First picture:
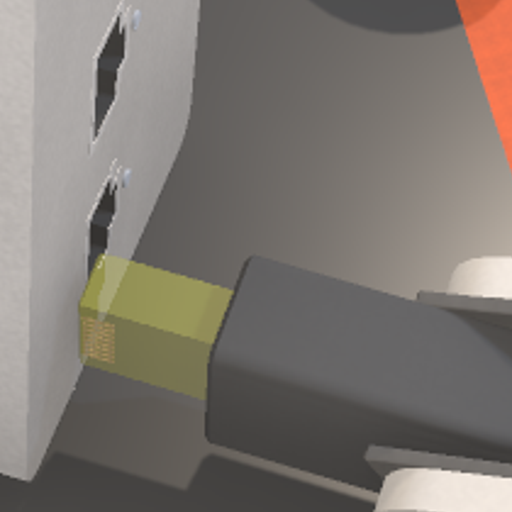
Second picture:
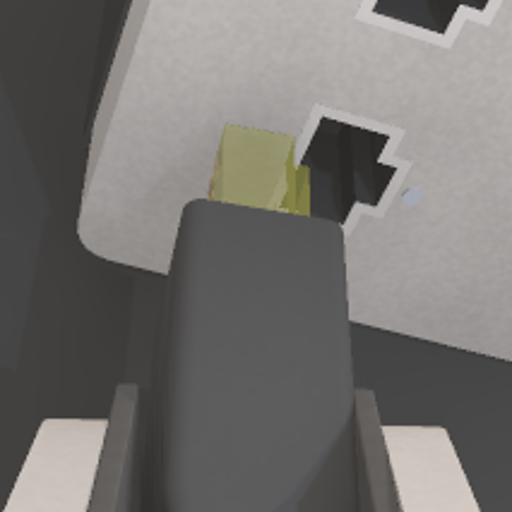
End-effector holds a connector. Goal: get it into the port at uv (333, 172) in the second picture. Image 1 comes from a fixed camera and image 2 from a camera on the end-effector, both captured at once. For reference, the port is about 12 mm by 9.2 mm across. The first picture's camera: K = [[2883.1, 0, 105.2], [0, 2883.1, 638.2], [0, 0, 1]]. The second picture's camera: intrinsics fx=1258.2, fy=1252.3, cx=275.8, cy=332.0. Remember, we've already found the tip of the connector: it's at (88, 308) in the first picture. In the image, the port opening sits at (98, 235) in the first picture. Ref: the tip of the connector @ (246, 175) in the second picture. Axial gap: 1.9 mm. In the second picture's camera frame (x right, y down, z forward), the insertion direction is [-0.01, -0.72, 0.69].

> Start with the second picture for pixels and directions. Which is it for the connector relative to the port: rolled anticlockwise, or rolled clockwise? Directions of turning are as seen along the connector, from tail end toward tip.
Anticlockwise
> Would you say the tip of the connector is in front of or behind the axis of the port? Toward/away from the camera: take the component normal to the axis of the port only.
In front
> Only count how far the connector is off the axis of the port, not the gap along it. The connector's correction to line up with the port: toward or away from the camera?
Away
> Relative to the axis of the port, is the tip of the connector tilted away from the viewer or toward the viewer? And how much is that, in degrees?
0 deg
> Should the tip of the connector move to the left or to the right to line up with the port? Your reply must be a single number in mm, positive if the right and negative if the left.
8
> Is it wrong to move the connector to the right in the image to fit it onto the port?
No
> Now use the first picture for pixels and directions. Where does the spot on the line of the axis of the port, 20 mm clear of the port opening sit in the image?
(279, 287)
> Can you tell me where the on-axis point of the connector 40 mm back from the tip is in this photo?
(457, 416)
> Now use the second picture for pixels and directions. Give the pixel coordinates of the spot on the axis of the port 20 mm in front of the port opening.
(341, 317)
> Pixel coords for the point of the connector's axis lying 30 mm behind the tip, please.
(242, 413)
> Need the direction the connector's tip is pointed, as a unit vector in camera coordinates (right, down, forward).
[-0.01, -0.72, 0.69]
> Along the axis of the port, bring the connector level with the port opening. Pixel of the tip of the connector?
(247, 163)
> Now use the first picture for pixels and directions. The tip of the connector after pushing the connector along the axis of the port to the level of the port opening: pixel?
(72, 303)
